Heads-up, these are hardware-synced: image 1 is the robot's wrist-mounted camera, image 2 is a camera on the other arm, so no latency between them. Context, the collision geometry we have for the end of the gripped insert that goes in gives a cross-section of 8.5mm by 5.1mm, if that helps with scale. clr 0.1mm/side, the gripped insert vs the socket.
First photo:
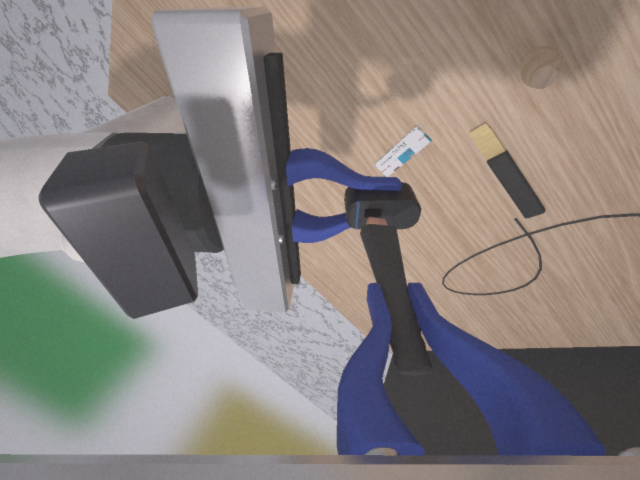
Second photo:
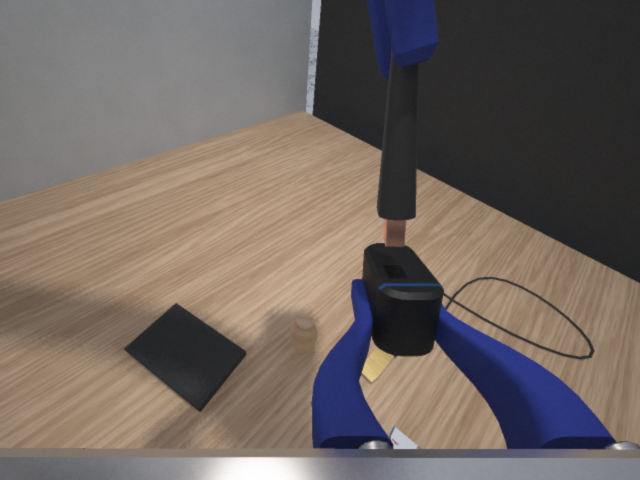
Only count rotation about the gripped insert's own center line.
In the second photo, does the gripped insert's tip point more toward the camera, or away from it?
Away
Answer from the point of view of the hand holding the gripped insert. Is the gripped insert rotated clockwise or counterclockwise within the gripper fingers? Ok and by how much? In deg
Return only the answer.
Clockwise, 8°
